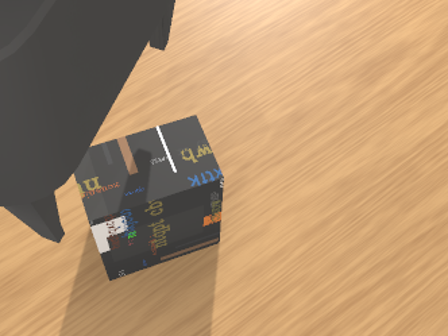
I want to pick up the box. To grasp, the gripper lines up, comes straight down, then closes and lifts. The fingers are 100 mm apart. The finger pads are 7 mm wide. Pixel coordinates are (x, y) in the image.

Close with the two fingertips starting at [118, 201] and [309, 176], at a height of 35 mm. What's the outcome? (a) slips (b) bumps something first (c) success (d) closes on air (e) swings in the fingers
b
